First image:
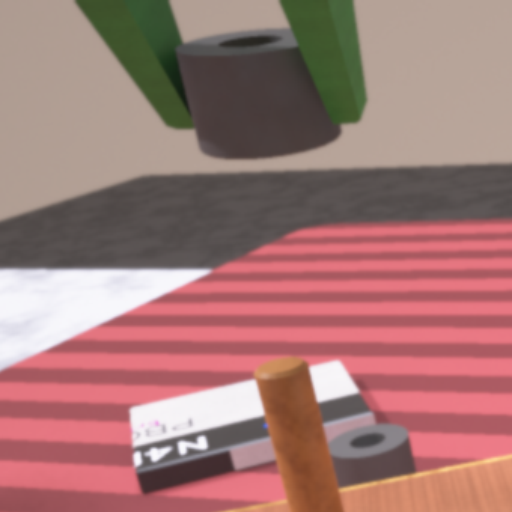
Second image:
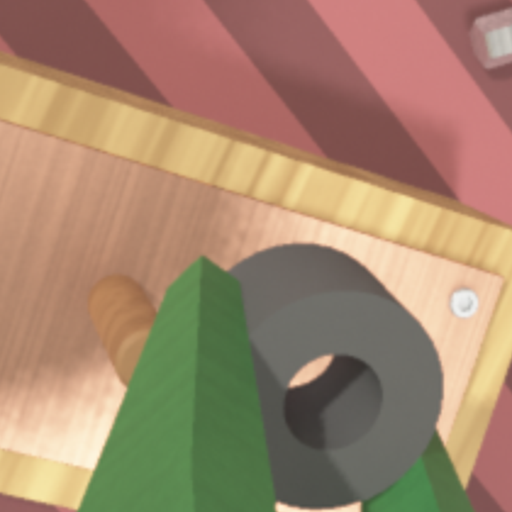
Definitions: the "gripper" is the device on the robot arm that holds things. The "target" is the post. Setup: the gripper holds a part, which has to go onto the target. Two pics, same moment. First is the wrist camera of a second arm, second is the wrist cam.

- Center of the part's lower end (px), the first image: (272, 141)
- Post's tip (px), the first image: (280, 364)
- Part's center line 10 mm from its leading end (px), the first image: (257, 72)
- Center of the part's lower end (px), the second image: (292, 342)
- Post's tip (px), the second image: (150, 363)
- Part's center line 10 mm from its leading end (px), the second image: (320, 383)
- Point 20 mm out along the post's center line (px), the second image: (179, 418)
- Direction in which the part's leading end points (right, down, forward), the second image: [-0.28, -0.24, 0.93]
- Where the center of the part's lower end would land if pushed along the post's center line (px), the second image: (226, 274)
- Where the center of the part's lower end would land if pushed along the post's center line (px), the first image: (317, 334)
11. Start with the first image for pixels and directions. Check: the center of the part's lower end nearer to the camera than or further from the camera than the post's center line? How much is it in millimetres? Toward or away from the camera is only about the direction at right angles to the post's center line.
12.2 mm further
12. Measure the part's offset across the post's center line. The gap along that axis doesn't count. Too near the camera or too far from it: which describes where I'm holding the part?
Too far from it.
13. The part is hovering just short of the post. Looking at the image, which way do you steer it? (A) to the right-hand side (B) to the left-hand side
B
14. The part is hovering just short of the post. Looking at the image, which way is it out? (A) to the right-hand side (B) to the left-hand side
A
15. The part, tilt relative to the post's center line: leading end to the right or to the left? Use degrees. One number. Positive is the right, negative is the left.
-1
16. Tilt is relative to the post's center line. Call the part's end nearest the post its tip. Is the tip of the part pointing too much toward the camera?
No
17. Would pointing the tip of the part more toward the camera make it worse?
No
